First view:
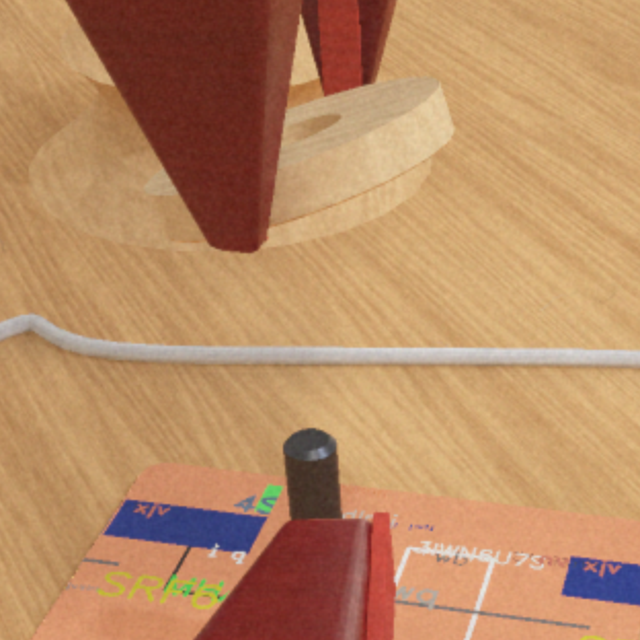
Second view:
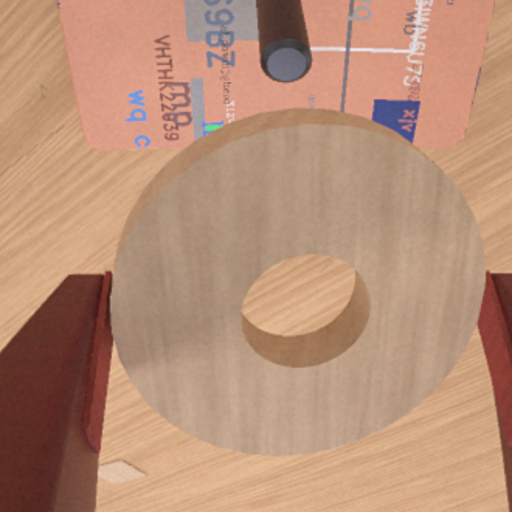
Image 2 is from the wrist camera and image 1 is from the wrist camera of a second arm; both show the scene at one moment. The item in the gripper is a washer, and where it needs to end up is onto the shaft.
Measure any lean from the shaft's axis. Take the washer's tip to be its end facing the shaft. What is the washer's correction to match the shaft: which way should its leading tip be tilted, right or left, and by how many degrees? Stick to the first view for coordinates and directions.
Left, 16.3 degrees
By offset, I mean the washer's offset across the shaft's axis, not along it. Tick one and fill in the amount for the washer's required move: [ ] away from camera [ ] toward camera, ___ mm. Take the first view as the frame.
Away from camera, 2 mm
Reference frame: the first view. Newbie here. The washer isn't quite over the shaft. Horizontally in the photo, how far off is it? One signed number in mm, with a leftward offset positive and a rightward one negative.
-3 mm
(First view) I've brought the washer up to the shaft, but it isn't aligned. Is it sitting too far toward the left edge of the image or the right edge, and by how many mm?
The right edge, 3 mm
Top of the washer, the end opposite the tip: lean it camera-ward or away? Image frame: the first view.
Camera-ward
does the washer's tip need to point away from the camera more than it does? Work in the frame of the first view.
yes
